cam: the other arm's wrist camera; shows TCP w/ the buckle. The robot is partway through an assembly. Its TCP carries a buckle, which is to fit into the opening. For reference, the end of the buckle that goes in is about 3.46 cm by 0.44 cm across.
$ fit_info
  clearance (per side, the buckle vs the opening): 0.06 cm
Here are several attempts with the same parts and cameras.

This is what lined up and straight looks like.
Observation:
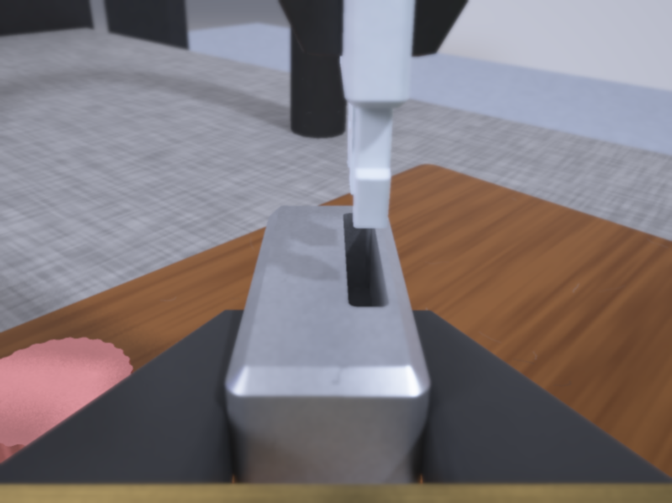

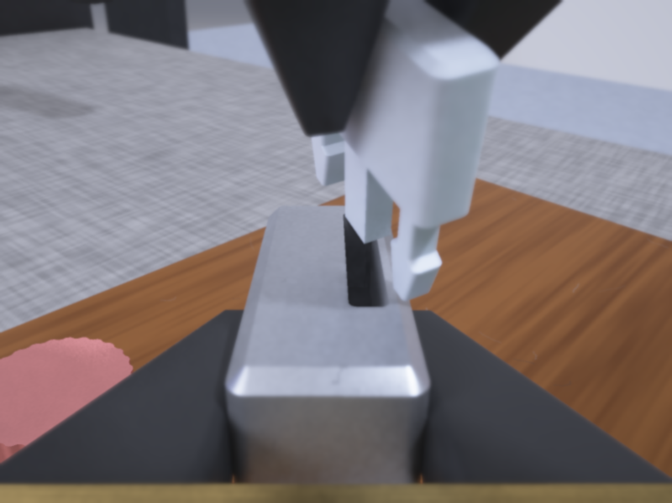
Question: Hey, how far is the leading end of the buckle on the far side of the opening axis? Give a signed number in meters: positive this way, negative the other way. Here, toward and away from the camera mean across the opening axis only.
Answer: -0.0028

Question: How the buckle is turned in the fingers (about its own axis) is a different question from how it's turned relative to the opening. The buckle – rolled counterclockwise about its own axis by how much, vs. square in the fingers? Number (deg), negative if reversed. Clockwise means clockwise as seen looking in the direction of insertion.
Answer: 1

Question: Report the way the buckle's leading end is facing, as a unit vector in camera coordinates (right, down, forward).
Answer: [0.01, 0.70, 0.72]

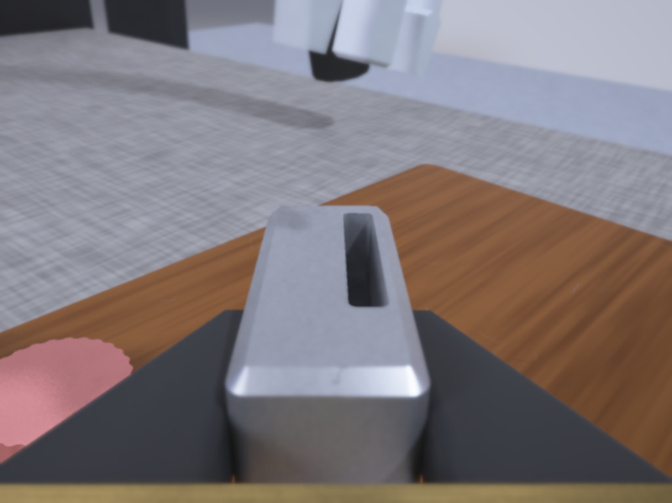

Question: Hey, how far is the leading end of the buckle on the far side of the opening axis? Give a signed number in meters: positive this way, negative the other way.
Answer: -0.0158

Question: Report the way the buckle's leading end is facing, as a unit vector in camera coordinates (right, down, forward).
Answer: [-0.22, 0.92, 0.31]

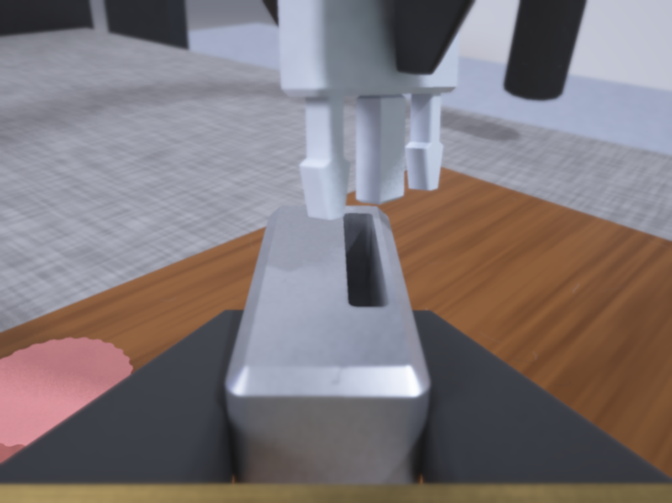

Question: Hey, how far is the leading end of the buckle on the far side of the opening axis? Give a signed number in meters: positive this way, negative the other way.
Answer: 0.0005

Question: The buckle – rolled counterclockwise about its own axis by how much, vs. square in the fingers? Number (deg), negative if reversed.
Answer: -13

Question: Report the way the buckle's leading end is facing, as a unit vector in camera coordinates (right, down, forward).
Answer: [0.01, 0.96, 0.27]

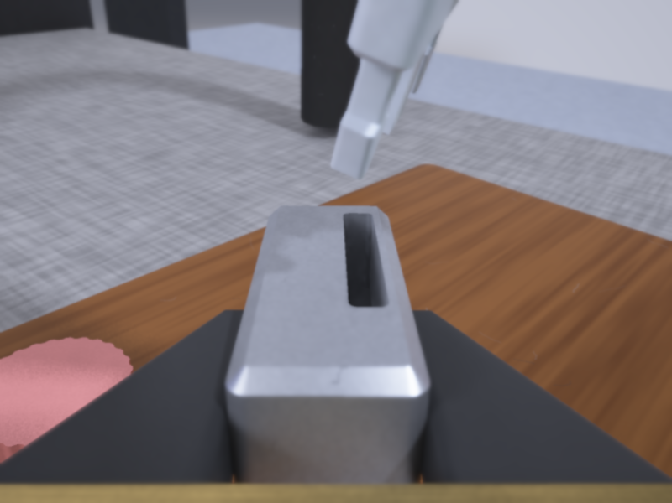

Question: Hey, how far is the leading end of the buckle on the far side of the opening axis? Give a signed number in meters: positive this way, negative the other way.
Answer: -0.0015

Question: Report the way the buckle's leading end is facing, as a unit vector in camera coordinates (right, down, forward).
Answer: [-0.24, 0.69, 0.68]

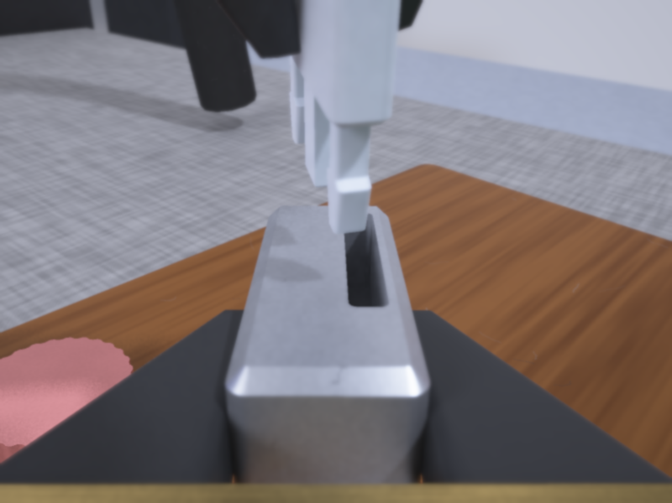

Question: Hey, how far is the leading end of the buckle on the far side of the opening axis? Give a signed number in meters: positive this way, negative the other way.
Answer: -0.0008

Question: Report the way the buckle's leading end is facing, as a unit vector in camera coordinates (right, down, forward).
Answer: [-0.01, 0.81, 0.59]

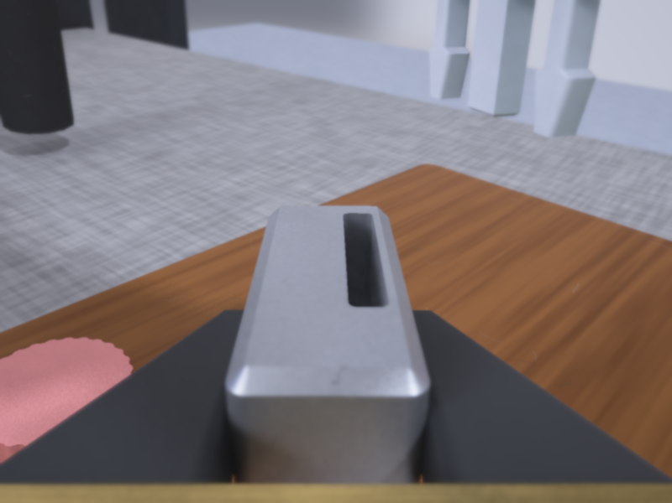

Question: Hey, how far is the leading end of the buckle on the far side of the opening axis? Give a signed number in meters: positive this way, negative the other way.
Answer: 0.0031

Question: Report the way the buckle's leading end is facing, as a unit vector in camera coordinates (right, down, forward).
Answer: [-0.01, 0.91, 0.42]

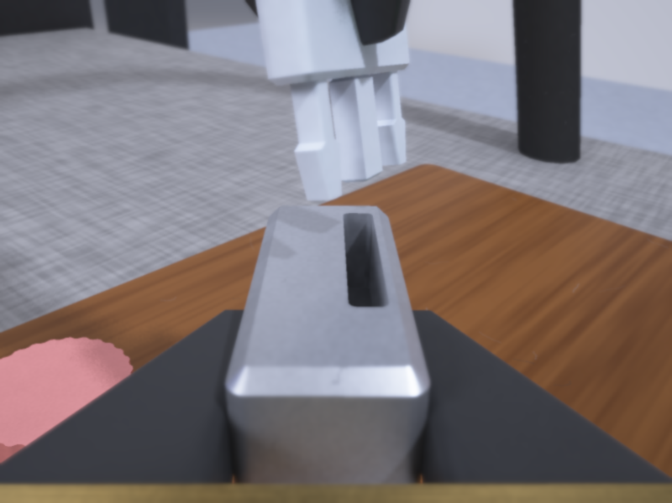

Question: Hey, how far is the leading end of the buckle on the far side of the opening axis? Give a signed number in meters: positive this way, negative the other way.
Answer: 0.0053

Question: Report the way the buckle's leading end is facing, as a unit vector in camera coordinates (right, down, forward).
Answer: [0.13, 0.95, 0.28]
